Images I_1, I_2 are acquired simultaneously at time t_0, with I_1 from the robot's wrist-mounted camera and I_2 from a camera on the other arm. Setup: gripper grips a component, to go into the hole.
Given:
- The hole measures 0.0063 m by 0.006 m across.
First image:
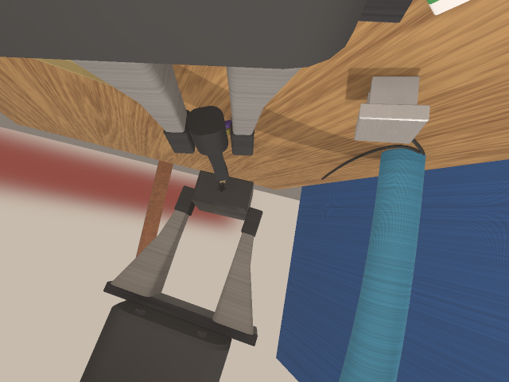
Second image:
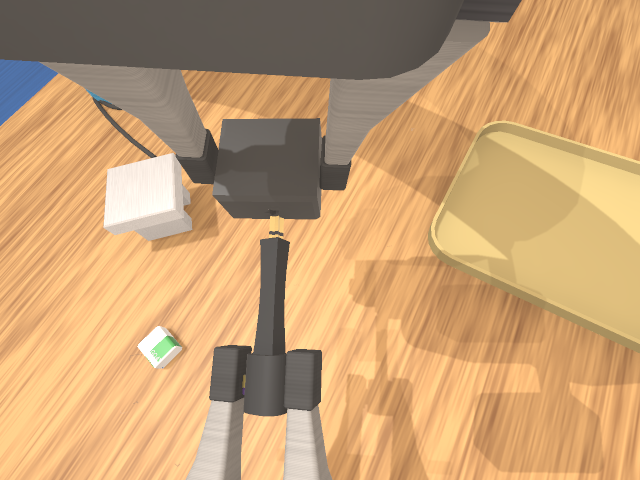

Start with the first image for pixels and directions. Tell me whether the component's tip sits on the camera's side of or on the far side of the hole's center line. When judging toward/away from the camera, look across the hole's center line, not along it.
Far side
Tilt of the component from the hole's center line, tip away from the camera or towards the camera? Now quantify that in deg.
Towards, 2°
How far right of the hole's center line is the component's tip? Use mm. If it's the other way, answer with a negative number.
2.5
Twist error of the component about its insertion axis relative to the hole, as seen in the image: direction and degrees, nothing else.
counterclockwise 24°
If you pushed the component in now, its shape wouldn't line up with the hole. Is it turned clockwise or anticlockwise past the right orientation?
It's turned anticlockwise past it.
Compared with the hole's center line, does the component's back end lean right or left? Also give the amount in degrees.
0°
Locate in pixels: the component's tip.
(223, 179)
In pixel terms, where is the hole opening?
(221, 187)
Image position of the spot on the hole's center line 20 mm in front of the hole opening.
(218, 176)
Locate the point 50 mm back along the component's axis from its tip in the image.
(211, 140)
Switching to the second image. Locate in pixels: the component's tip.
(276, 217)
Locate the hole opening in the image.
(273, 212)
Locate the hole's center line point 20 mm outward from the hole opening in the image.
(269, 266)
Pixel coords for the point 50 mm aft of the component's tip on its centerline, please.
(269, 358)
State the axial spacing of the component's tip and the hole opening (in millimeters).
0.2 mm
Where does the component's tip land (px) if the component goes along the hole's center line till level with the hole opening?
(276, 217)
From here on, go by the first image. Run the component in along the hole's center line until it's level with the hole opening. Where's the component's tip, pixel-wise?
(223, 180)
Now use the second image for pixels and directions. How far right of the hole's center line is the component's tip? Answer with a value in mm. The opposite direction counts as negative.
1.3
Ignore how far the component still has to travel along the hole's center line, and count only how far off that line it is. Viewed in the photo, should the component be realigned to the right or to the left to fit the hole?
Left
